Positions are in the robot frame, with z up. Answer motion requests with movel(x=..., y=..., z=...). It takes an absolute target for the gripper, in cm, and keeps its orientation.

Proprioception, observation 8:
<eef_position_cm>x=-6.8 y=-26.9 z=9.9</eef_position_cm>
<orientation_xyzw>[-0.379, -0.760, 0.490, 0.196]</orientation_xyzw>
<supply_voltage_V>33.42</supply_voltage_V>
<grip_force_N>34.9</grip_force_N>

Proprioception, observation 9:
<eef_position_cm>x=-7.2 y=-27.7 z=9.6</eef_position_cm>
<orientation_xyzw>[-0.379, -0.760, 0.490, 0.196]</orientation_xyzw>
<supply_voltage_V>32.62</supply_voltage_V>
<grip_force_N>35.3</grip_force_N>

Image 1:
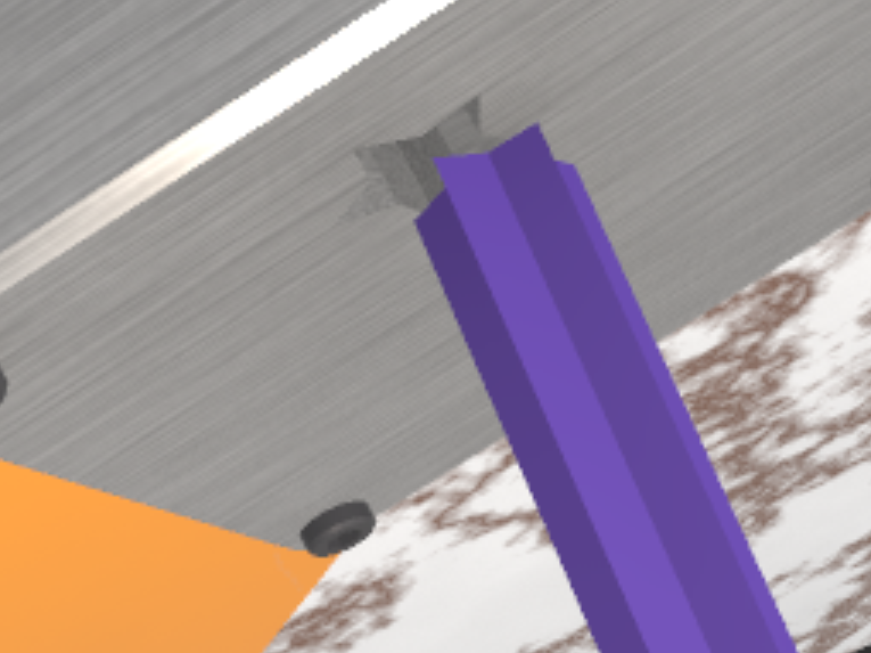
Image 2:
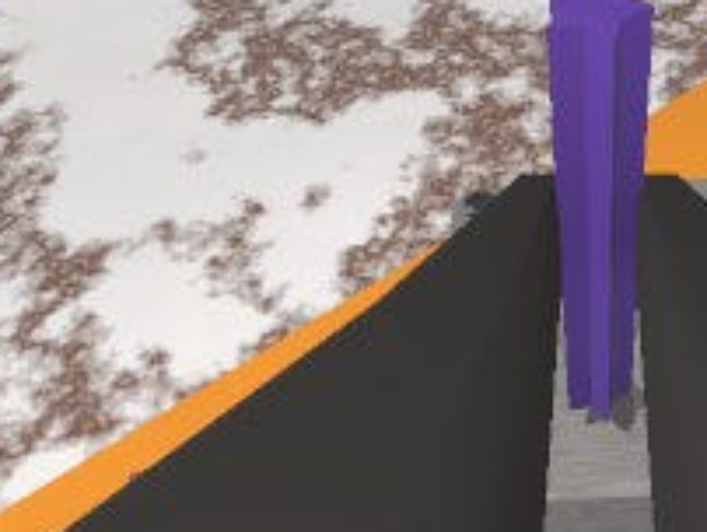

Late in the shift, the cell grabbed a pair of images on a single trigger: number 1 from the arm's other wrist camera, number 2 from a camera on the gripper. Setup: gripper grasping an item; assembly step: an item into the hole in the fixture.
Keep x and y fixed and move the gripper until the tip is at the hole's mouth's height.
movel(x=-7.2, y=-27.7, z=9.3)

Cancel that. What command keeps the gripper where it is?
movel(x=-7.2, y=-27.7, z=9.6)
